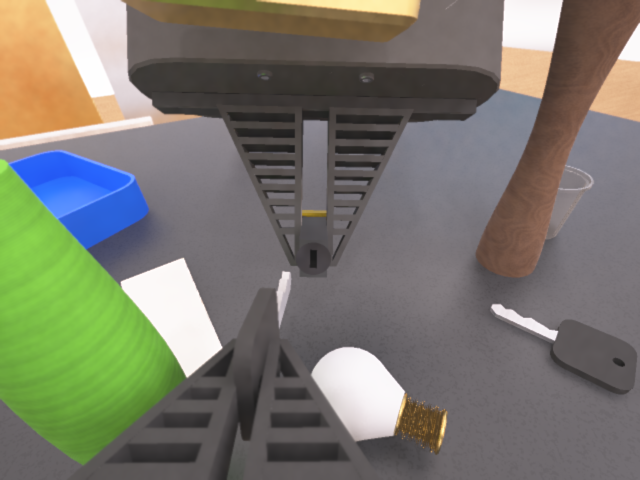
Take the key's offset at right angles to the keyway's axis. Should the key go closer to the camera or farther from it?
Closer
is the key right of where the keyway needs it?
no
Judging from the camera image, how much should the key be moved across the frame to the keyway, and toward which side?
9 mm toward the right
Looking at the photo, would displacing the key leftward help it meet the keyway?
No
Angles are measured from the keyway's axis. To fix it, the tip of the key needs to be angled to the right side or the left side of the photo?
It needs to be angled to the left side.
